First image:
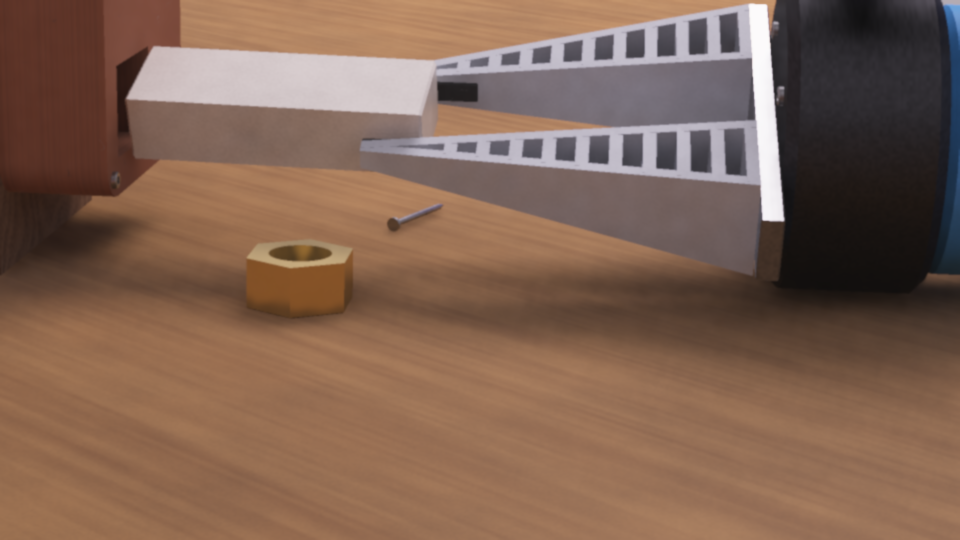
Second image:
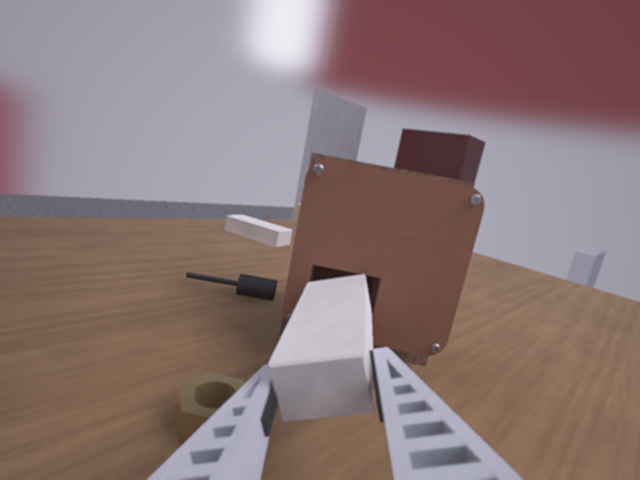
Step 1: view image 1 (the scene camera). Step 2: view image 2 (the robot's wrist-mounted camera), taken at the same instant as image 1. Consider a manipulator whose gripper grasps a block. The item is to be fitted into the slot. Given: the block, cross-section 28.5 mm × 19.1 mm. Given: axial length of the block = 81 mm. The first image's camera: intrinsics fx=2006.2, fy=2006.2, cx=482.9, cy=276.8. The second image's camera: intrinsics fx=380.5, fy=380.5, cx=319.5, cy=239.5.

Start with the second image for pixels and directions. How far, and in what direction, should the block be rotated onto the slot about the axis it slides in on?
21 degrees clockwise
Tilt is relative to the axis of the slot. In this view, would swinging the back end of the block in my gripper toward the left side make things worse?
Yes
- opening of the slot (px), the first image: (133, 100)
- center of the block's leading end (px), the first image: (141, 101)
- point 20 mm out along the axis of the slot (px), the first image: (203, 103)
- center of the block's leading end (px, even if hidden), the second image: (339, 296)
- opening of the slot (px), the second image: (341, 295)
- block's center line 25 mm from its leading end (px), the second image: (335, 315)
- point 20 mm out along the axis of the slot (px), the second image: (340, 309)
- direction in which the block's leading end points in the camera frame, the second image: [0.11, -0.19, 0.98]
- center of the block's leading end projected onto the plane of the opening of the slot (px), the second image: (339, 294)
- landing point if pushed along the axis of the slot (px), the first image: (132, 101)
